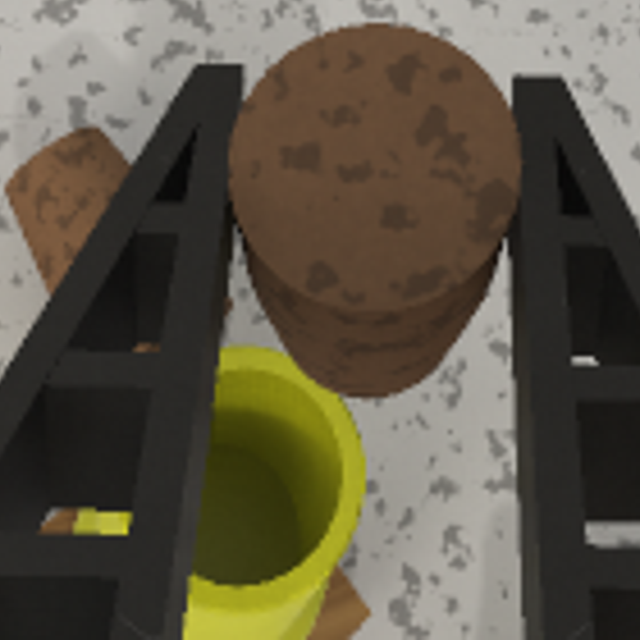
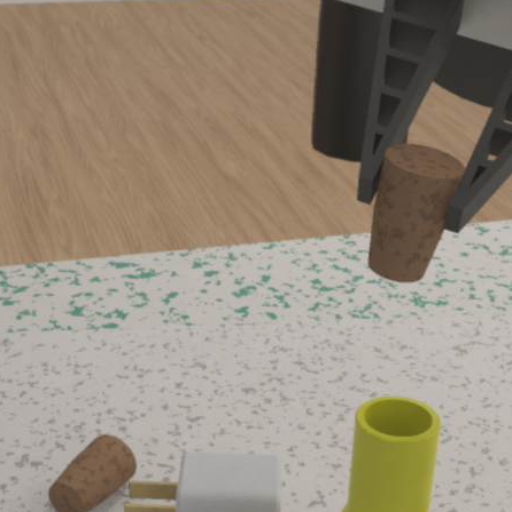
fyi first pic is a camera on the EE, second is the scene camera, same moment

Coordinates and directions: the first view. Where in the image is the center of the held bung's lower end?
[369, 300]
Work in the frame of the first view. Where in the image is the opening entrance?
[242, 474]
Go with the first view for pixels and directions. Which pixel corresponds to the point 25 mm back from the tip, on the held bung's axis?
[374, 182]
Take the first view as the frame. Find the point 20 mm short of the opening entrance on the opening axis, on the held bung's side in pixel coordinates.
[270, 419]
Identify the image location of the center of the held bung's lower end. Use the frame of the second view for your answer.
[395, 268]
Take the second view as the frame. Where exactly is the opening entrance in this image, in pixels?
[398, 417]
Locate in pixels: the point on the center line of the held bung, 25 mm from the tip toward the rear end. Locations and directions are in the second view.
[421, 176]
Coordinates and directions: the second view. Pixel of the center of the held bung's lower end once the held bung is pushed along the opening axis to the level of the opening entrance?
[380, 419]
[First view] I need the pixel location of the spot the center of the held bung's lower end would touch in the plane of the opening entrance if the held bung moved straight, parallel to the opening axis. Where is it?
[289, 444]
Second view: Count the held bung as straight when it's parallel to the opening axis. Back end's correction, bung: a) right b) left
b
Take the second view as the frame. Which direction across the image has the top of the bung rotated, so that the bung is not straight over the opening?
Right
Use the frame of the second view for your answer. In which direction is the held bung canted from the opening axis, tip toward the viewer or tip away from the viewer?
Away
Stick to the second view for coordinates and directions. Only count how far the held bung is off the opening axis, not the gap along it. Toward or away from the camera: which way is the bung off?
Toward the camera
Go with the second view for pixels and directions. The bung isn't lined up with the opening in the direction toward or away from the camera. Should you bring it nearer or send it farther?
Farther
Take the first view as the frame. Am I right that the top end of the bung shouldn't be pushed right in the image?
No
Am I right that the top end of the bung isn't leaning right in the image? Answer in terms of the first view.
Yes
